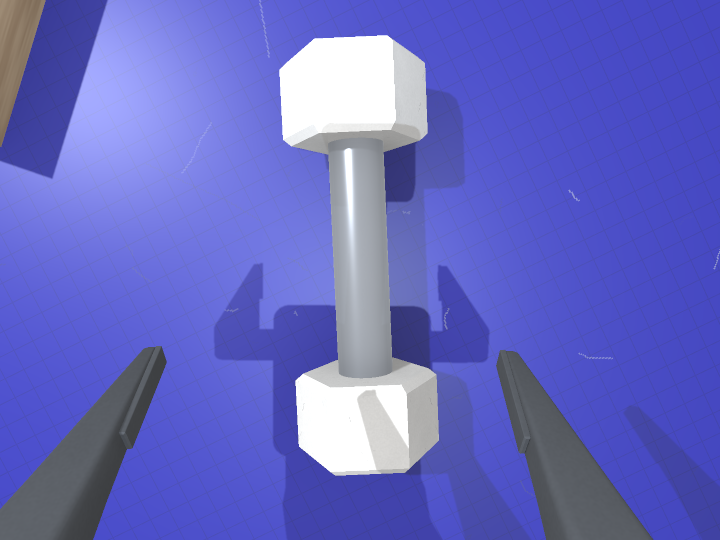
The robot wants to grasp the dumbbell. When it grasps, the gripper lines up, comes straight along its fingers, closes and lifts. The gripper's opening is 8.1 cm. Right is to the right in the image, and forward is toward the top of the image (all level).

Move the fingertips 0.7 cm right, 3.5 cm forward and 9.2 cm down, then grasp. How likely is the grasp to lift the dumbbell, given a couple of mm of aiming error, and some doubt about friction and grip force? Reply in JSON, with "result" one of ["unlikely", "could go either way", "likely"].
{"result": "unlikely"}
